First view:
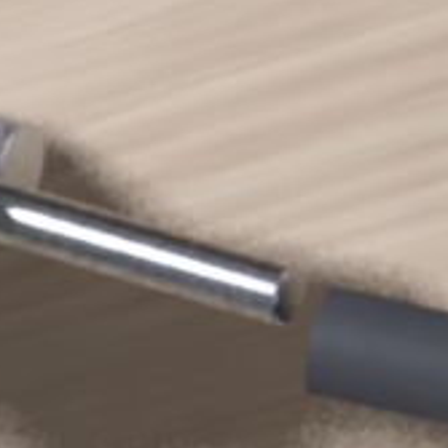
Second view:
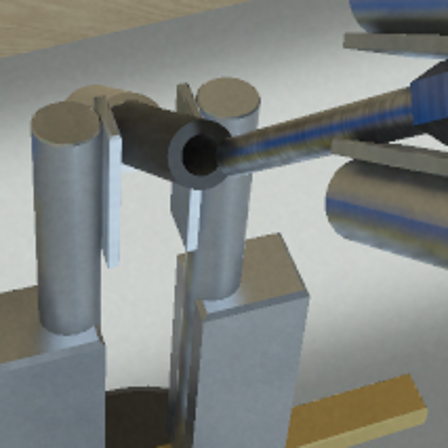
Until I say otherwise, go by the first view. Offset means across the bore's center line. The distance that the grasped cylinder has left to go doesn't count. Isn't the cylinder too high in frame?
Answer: Yes
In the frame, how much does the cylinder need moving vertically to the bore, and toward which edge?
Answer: 3.2 mm, toward the bottom edge
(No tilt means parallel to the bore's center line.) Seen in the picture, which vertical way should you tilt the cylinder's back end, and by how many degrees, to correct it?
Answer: Down, 3.6°
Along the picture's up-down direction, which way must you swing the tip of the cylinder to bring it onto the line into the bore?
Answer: Upward
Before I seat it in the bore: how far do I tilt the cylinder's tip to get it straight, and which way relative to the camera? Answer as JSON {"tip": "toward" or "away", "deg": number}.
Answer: {"tip": "away", "deg": 12.5}
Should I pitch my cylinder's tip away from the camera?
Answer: Yes.
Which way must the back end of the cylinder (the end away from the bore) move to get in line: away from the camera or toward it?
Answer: Toward it
